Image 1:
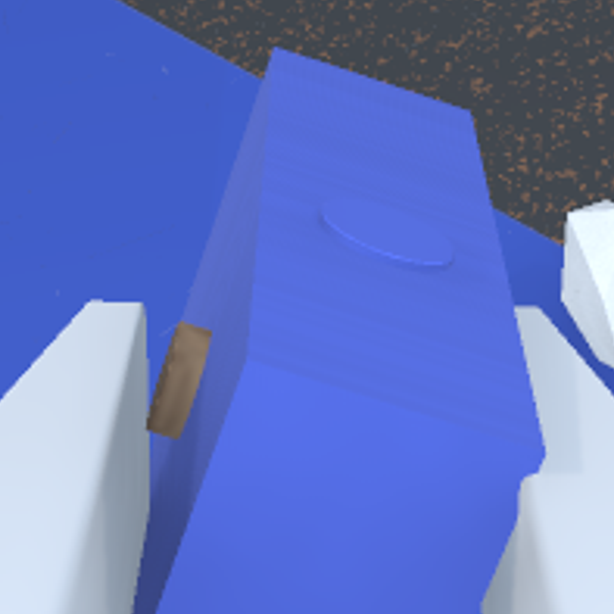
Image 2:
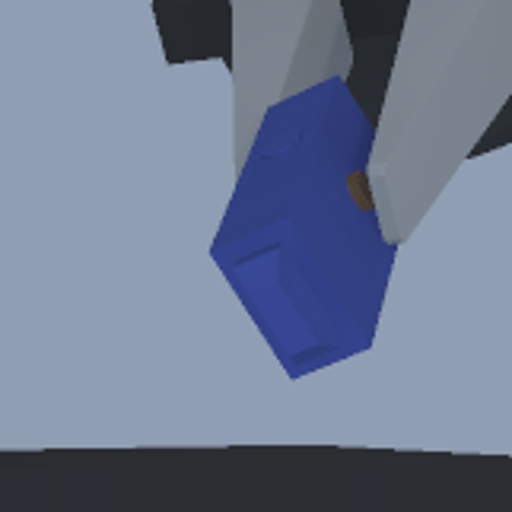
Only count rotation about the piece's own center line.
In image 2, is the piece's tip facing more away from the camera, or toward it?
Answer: Toward
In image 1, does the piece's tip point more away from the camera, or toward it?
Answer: Away
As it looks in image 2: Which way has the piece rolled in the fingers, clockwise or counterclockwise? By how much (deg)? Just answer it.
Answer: 18.1° counterclockwise
